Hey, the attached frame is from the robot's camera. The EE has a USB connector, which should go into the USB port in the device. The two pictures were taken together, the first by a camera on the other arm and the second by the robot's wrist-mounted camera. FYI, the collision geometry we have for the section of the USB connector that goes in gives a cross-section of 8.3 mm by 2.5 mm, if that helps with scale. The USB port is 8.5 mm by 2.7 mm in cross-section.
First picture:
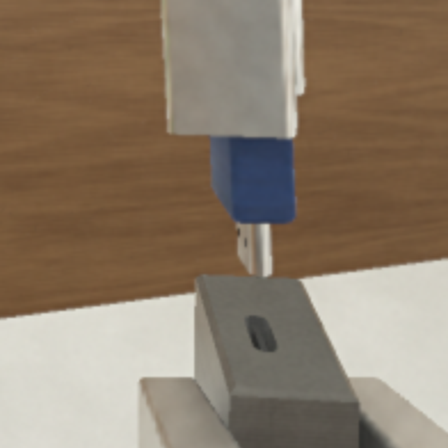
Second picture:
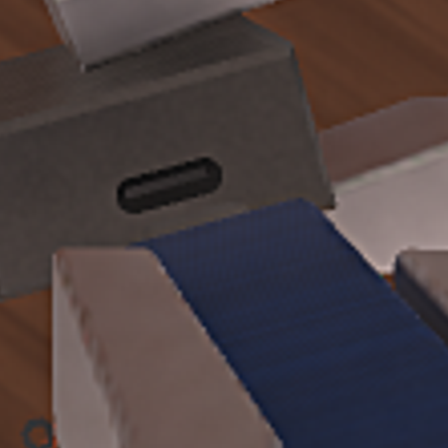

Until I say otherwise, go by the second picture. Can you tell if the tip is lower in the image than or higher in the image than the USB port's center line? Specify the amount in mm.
lower, 0.9 mm
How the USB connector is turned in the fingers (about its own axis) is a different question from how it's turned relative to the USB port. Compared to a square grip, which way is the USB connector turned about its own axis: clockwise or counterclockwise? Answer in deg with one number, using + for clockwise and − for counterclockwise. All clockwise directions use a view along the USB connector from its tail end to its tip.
-16
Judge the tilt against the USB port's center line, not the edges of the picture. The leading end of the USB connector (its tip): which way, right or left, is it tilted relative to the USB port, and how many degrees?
Right, 5°
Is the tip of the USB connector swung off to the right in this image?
Yes.
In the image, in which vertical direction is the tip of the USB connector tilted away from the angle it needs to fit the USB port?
Up
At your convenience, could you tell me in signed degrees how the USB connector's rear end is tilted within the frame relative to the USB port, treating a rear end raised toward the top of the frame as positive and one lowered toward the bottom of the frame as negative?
-4°
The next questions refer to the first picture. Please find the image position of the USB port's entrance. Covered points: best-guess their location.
(260, 333)
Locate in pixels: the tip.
(254, 266)
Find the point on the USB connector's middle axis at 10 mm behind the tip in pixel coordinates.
(251, 179)
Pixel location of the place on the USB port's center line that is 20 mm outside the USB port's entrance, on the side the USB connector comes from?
(264, 165)
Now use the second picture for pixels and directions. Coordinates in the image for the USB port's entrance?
(169, 185)
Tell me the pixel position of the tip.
(194, 227)
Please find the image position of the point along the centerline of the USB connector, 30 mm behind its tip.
(338, 418)
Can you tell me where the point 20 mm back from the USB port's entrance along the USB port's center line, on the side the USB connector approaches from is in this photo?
(275, 271)
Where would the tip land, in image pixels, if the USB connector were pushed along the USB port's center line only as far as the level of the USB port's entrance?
(157, 197)
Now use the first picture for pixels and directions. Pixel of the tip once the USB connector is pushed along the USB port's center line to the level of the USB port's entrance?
(253, 328)
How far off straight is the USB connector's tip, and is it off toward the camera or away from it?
5°, toward the camera
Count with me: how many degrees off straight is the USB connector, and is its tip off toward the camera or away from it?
5 degrees, toward the camera.
